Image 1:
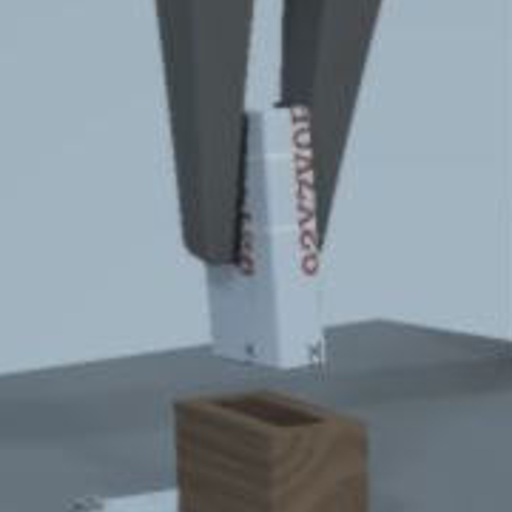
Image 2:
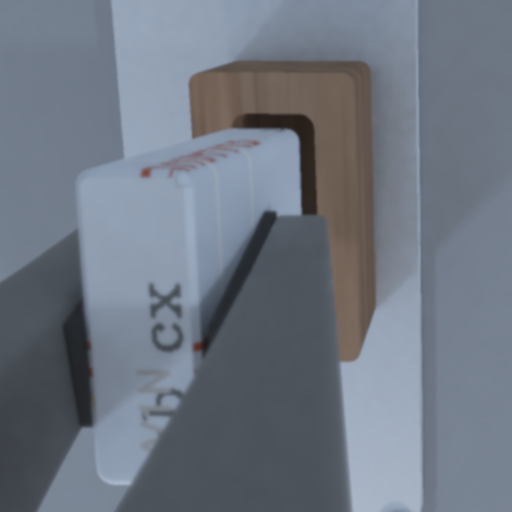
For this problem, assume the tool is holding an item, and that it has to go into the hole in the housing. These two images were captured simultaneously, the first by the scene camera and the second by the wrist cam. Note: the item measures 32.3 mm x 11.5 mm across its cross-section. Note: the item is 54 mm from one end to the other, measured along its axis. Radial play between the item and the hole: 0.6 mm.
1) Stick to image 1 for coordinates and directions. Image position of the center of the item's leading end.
(268,361)
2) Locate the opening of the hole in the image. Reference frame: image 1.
(268,411)
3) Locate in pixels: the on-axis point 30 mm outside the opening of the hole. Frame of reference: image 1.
(264,275)
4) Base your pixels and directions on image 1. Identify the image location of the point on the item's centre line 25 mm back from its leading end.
(259,246)
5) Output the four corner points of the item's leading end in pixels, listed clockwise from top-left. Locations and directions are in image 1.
(214,357), (253,352), (324,365), (283,371)
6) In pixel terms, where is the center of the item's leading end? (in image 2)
(263,240)
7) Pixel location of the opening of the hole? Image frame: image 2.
(277,222)
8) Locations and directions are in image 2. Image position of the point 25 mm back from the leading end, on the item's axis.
(218,275)
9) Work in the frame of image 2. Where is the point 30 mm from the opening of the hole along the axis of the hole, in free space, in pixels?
(235,270)
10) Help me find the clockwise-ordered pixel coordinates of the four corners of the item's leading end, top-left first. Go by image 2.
(224,133), (294,133), (301,344), (233,343)
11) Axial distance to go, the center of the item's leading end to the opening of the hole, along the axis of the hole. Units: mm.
11.2 mm
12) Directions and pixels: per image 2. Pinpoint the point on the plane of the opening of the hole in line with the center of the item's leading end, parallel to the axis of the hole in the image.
(277,224)
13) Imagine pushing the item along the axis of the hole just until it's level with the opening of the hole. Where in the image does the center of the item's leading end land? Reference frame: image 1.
(269,411)
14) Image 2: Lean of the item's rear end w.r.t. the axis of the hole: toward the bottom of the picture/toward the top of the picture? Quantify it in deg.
3° up
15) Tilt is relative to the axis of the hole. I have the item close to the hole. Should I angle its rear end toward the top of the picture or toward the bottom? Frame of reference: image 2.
Bottom
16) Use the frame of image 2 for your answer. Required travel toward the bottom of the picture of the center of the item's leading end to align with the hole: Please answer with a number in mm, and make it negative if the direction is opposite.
-0.4
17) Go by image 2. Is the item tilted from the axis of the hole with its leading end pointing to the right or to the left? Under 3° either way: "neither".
neither
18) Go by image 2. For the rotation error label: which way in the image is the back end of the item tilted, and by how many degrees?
Left, 2°
